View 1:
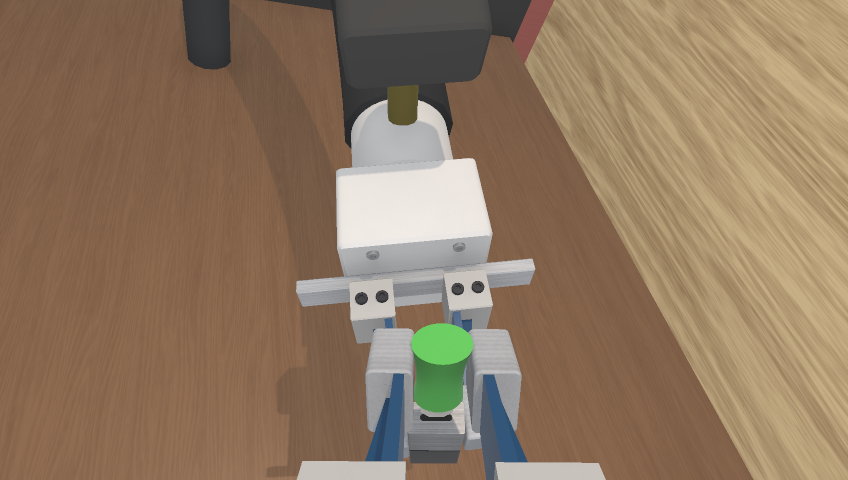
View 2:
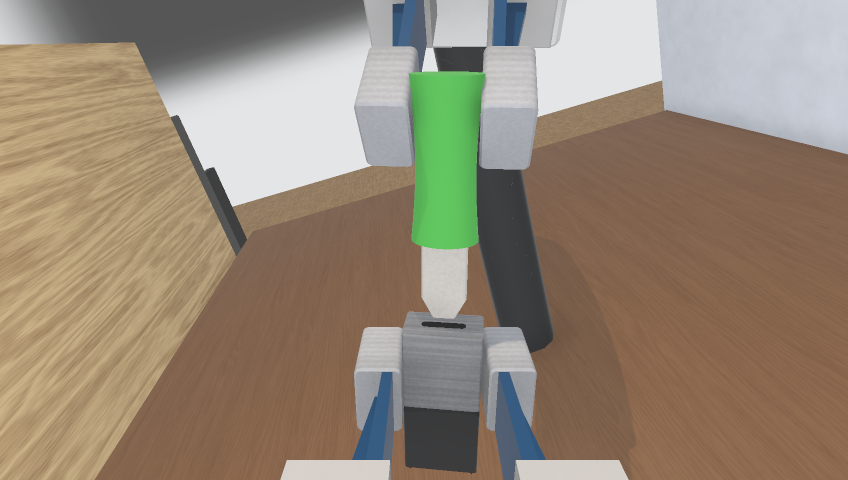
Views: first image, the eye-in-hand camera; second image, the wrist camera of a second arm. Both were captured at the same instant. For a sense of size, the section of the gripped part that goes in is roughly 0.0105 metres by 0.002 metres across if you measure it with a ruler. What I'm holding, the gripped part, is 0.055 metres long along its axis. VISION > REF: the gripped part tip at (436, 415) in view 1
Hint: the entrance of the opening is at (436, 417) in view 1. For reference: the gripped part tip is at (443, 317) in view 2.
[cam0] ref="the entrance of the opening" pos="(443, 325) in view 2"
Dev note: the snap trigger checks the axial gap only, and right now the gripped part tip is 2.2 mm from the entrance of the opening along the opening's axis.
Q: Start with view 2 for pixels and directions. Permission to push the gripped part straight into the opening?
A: Yes. It's lined up and straight, so push it straight in.
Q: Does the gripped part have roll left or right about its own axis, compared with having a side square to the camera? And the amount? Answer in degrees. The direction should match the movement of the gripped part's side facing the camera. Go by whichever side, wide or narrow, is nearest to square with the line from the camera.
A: left, 4.3°
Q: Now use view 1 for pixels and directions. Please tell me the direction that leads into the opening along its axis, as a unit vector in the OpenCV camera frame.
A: [-0.01, 0.60, 0.80]
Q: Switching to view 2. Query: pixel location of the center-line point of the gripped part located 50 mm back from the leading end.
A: (446, 100)
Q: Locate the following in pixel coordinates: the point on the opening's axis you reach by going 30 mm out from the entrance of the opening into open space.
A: (445, 206)
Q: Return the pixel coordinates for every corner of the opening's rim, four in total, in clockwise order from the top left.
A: (422, 321), (466, 323), (465, 329), (421, 326)
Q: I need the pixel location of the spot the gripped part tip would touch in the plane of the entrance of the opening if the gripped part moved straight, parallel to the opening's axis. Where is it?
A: (443, 325)
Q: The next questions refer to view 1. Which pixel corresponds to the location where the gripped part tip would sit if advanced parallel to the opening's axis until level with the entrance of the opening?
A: (436, 417)
